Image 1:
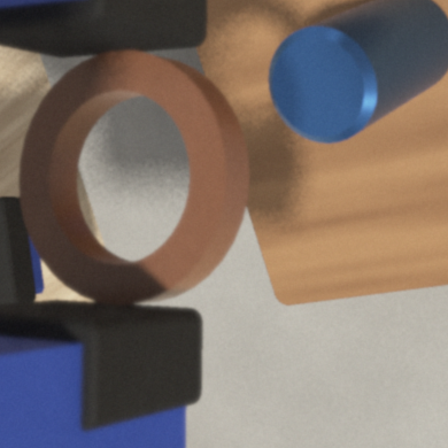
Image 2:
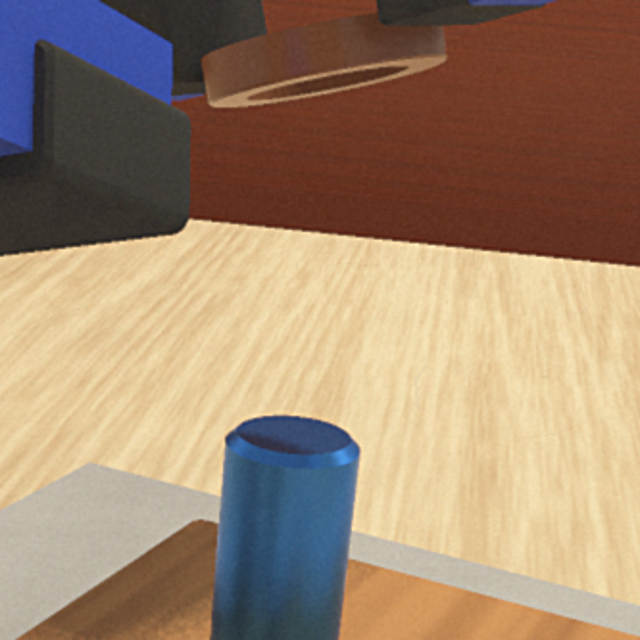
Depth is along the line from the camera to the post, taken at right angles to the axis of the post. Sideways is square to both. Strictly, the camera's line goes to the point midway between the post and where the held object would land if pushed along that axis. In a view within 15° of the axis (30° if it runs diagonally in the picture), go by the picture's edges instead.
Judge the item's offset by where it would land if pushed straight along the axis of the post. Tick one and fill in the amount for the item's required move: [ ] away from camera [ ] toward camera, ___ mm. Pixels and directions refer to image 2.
Away from camera, 1.1 mm

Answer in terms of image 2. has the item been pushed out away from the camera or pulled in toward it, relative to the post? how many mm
pulled in toward the camera, 1.1 mm

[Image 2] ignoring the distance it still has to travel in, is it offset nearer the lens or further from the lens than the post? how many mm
nearer the lens, 1.1 mm

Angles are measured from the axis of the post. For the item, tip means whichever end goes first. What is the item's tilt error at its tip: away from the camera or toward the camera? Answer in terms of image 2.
The tip is off by 11.4° toward the camera.

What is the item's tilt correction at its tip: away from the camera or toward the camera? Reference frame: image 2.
The tip needs 11.4° away from the camera.

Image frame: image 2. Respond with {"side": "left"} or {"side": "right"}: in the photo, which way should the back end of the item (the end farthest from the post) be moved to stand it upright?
{"side": "right"}

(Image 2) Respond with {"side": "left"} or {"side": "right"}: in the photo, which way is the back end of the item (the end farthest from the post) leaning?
{"side": "left"}

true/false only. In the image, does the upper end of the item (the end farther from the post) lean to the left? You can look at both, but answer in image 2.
true
